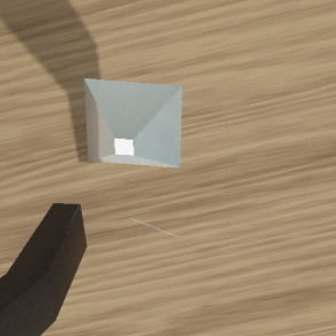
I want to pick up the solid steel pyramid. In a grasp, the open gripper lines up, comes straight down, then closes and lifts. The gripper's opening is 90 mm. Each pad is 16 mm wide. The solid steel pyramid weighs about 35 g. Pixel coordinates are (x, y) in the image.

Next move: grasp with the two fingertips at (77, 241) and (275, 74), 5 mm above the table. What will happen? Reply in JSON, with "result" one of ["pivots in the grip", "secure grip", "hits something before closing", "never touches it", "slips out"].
{"result": "slips out"}
